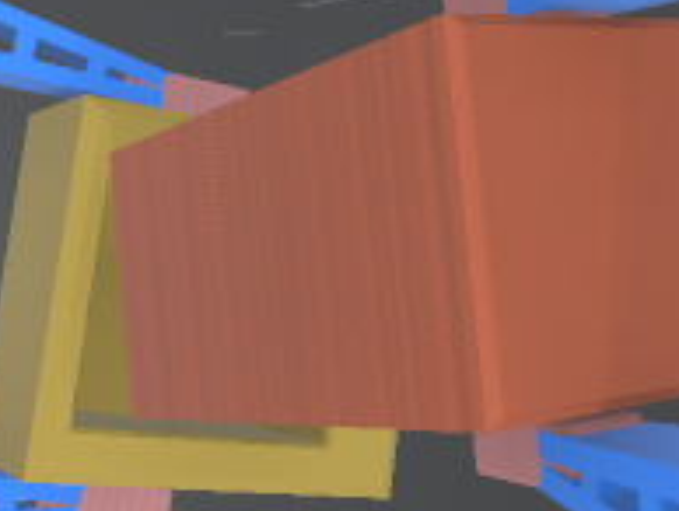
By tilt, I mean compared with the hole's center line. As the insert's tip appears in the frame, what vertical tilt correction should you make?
Tip tilted up

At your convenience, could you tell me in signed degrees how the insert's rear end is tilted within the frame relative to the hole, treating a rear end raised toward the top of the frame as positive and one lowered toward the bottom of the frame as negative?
+4°

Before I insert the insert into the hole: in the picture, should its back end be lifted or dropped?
Dropped

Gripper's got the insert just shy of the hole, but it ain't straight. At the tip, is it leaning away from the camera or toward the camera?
Toward

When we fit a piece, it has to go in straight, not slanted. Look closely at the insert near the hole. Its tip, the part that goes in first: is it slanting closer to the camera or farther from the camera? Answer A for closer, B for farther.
A

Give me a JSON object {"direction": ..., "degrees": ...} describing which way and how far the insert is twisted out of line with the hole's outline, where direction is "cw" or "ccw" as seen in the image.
{"direction": "ccw", "degrees": 13}

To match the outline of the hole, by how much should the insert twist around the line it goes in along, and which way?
Clockwise, 13°.

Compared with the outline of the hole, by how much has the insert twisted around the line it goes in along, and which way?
Anticlockwise, 13°.

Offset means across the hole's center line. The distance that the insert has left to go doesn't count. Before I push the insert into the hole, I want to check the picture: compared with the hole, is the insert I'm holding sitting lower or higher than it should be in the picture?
higher

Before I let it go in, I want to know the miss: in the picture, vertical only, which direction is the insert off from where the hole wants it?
Up

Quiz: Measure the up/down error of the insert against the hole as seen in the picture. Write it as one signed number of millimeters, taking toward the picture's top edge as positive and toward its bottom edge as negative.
+5.0 mm
